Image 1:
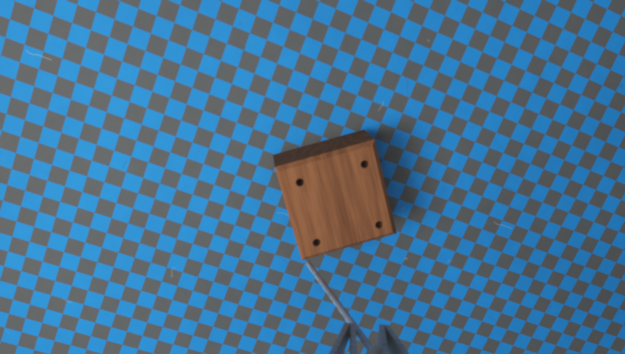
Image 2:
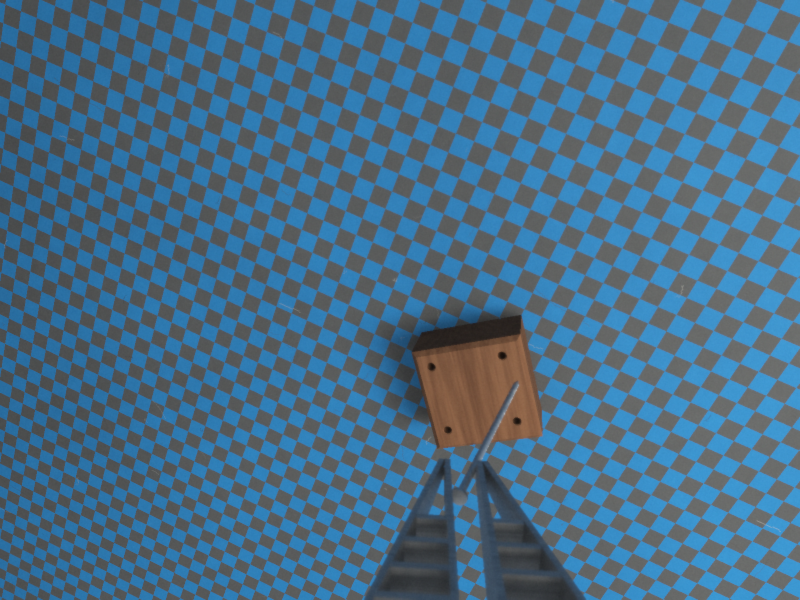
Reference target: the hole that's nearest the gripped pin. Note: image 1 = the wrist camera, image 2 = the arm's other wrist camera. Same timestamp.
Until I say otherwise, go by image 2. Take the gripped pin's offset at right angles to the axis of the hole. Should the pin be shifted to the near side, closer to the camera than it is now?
Yes

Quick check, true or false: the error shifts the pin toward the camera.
False

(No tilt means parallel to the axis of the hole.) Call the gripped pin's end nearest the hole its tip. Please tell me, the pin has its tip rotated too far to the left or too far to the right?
Too far to the right.

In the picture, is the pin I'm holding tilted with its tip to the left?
No

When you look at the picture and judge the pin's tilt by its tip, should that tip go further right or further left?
The tip should go further left.

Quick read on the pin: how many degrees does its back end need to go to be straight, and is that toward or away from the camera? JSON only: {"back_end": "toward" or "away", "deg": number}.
{"back_end": "toward", "deg": 2}

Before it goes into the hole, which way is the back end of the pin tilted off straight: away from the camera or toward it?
The back end is tilted 2° away from the camera.

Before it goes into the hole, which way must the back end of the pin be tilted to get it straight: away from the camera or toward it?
The back end must be tilted 2° toward the camera.

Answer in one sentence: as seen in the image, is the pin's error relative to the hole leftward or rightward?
Its error is rightward.

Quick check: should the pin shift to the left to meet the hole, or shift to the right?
It should shift to the left.

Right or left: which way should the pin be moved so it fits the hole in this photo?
left
